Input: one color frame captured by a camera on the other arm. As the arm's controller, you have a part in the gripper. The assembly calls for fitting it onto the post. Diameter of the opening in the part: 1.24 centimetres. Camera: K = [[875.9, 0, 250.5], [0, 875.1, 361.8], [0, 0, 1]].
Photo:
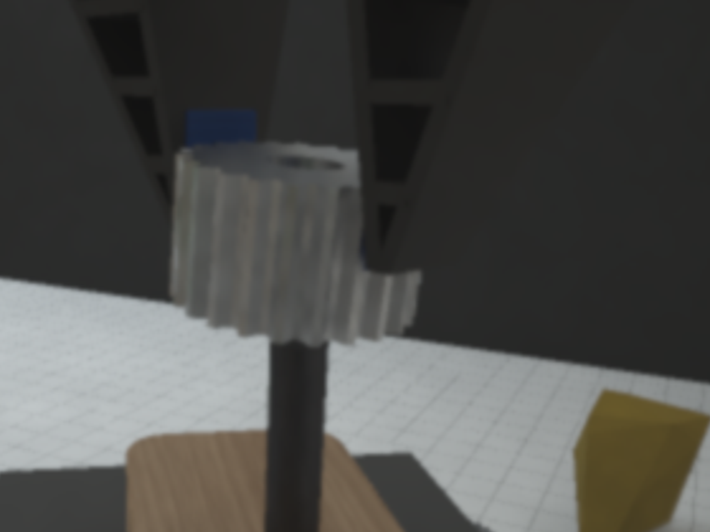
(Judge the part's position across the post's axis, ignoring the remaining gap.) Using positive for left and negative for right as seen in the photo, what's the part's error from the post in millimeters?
+1.5 mm
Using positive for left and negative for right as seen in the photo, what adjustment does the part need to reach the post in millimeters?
-1.5 mm
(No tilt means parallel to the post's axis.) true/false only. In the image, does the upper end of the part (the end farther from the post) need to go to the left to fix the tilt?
true
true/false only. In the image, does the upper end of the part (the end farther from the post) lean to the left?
false
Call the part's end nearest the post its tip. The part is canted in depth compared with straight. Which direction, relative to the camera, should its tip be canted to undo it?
Toward the camera
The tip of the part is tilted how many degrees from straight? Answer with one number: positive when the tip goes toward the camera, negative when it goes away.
-5°
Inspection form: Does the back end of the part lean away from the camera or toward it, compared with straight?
The back end leans 5° toward the camera.
